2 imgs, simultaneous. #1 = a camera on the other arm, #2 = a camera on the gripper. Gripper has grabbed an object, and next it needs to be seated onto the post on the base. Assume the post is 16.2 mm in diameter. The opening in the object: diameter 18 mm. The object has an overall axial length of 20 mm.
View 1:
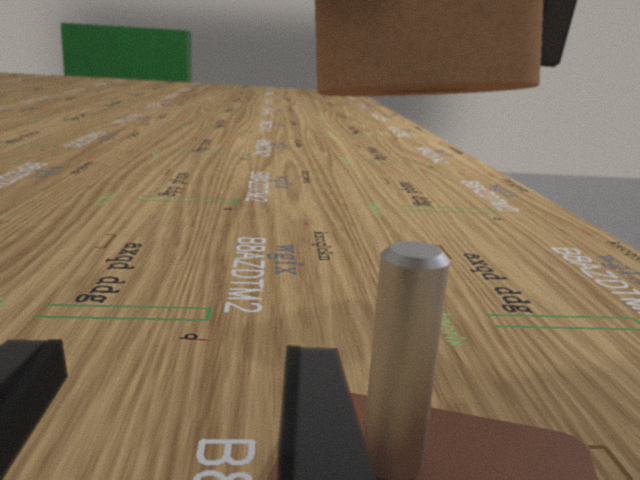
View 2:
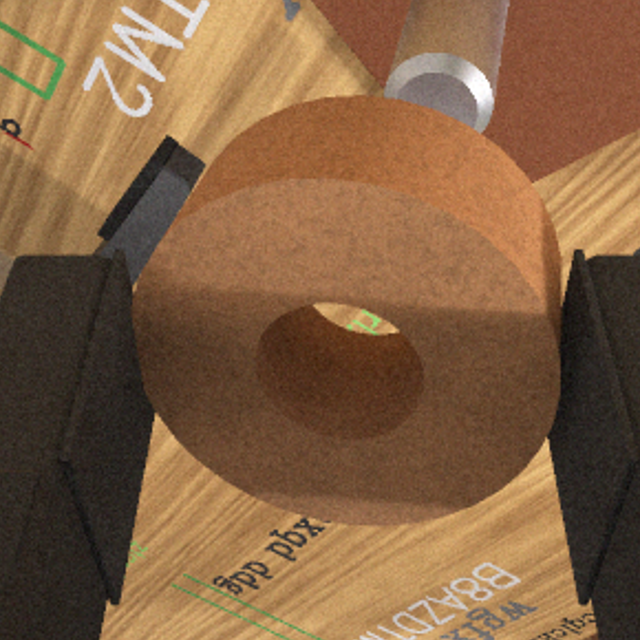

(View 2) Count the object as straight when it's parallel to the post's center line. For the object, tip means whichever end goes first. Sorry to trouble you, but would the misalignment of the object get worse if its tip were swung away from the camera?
Yes
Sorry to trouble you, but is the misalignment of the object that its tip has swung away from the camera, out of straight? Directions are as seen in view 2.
Yes
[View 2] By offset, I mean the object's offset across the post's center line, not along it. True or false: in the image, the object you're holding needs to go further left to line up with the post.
False
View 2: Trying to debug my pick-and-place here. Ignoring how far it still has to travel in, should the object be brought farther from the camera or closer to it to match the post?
Closer
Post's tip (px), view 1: (415, 249)
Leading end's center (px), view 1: (424, 91)
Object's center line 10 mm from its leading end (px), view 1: (425, 41)
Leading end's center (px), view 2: (369, 274)
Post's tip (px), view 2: (436, 110)
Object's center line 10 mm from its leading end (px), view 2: (354, 321)
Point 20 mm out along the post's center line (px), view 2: (417, 191)
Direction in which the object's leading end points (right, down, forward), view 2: [0.18, -0.59, 0.79]
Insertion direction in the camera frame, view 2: [0.18, -0.70, 0.69]
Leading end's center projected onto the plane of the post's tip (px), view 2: (410, 113)
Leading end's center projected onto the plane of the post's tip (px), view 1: (407, 252)
